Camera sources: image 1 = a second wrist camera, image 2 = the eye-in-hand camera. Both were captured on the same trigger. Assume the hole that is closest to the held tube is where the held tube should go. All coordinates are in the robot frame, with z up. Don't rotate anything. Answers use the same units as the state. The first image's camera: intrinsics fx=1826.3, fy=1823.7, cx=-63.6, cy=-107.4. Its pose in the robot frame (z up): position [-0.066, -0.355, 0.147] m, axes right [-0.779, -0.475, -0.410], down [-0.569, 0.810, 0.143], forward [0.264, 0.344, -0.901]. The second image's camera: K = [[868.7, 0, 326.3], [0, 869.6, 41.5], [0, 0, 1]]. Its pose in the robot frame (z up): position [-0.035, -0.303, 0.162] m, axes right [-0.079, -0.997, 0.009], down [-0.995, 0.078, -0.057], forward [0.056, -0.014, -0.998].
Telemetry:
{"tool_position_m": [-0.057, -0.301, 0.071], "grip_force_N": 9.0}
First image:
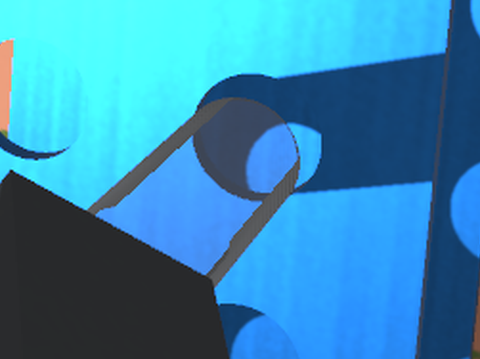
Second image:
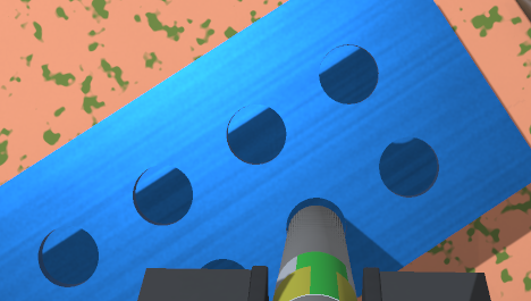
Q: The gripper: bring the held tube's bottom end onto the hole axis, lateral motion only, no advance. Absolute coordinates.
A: [-0.057, -0.301, 0.071]
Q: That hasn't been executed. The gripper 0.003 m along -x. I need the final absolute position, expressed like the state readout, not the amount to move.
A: [-0.060, -0.301, 0.071]
